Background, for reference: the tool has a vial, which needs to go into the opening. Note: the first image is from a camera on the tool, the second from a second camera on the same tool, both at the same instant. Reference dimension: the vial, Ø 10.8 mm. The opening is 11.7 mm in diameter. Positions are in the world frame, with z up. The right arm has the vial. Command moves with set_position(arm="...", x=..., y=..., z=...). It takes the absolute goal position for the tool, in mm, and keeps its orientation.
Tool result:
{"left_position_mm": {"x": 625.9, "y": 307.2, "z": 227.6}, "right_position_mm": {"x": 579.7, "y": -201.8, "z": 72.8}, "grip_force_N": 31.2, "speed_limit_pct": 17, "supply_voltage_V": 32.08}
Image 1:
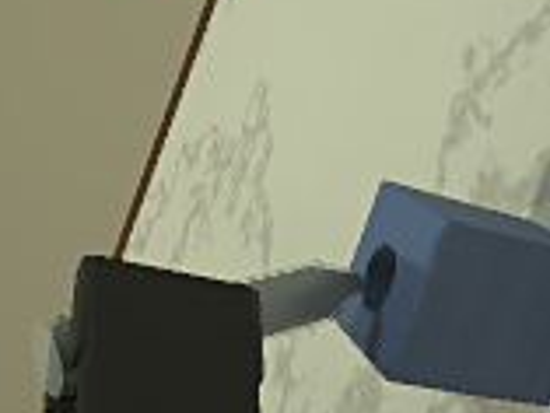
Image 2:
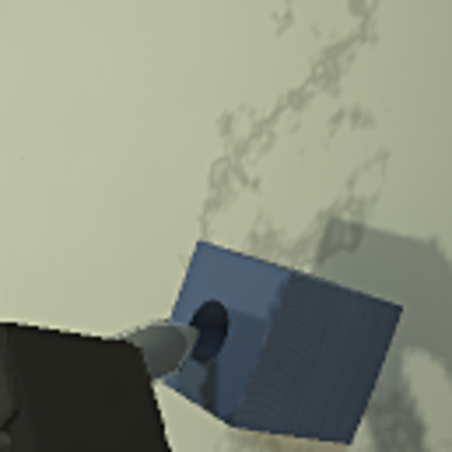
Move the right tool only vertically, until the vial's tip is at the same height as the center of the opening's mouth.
set_position(arm="right", x=579.7, y=-201.8, z=70.7)
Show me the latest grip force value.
31.2 N
